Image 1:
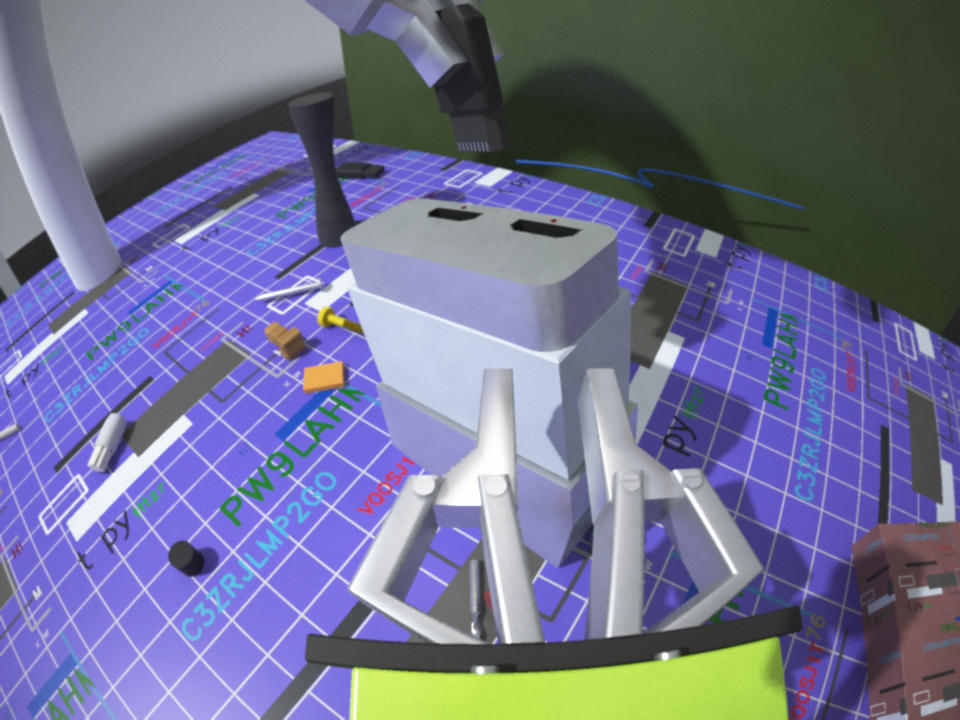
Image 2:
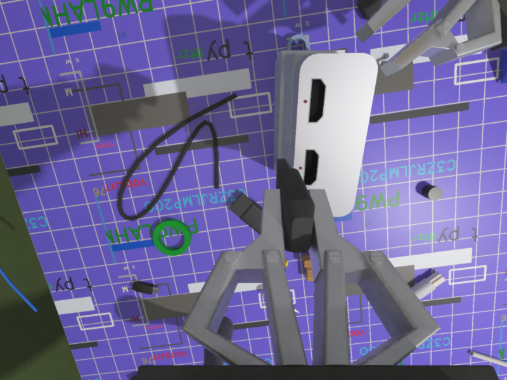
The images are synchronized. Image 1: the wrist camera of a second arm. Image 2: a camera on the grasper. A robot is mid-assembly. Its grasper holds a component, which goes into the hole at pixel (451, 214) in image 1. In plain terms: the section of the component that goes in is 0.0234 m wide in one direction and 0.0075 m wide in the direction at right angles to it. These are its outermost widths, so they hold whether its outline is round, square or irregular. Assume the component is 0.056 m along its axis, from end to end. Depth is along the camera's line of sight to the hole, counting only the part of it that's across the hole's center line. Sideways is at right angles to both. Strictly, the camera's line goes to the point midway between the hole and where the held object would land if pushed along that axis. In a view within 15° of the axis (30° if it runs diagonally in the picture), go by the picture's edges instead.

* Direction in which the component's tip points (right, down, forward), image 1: [0.21, 0.75, 0.63]

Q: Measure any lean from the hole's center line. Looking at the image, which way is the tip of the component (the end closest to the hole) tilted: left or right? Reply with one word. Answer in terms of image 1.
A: right
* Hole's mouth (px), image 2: x=311, y=168
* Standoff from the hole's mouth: 20 mm

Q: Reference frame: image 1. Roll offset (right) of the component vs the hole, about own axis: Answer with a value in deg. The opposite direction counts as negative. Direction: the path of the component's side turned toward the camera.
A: 0
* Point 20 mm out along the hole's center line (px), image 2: x=317, y=180
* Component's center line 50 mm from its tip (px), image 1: x=450, y=23
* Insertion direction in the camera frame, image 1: [0.18, 0.76, 0.62]
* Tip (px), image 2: x=282, y=177
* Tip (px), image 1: x=480, y=149
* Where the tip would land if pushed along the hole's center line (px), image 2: x=279, y=165
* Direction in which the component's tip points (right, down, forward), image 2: [-0.03, -0.44, 0.90]
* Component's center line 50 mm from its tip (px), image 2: x=298, y=227

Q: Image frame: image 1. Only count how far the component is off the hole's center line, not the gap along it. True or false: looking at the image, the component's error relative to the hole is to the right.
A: True

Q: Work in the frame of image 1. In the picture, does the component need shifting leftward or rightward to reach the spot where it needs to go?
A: It needs shifting leftward.
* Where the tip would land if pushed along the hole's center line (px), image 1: x=489, y=196

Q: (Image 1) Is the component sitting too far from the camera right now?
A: Yes

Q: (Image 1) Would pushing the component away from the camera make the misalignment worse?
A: Yes

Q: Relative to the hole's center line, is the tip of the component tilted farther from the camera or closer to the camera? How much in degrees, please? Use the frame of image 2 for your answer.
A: Closer, 2 degrees
